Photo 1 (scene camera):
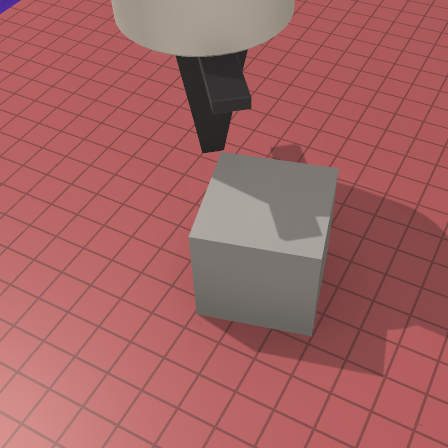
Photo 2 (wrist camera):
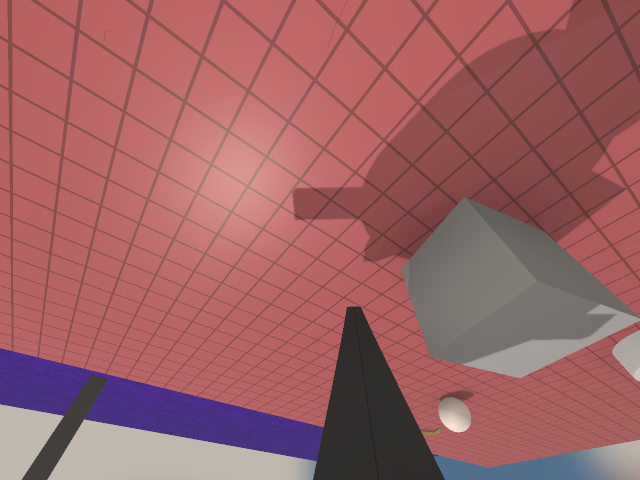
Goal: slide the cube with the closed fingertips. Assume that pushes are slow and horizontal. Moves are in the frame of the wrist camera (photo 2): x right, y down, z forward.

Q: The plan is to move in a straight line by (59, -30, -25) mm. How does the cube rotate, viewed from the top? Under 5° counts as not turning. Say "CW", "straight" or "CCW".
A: CW

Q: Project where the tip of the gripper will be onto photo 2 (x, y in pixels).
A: (500, 256)

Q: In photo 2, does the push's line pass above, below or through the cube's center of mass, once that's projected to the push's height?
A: Above it

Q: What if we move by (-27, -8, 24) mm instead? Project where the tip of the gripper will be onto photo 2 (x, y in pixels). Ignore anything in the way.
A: (303, 288)

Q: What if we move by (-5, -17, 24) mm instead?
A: (339, 273)

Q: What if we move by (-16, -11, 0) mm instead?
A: (322, 291)
